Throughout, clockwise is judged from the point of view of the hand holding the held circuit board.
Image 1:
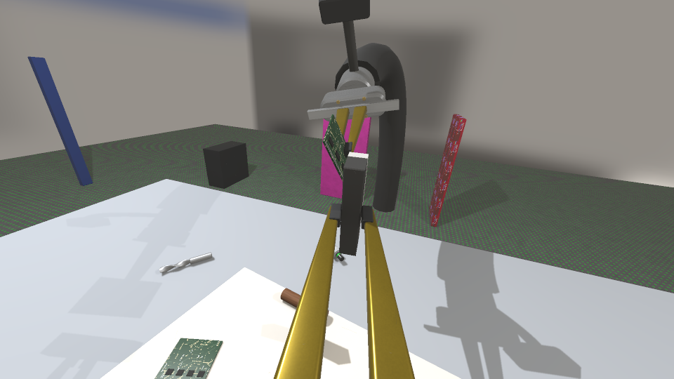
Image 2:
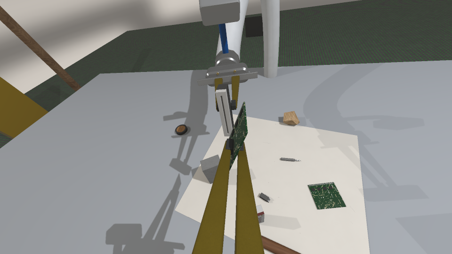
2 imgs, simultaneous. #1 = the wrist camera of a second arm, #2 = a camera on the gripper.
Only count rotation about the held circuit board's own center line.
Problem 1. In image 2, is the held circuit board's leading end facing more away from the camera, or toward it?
away
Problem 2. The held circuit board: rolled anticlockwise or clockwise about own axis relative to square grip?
clockwise
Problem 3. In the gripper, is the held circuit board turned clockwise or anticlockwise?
clockwise
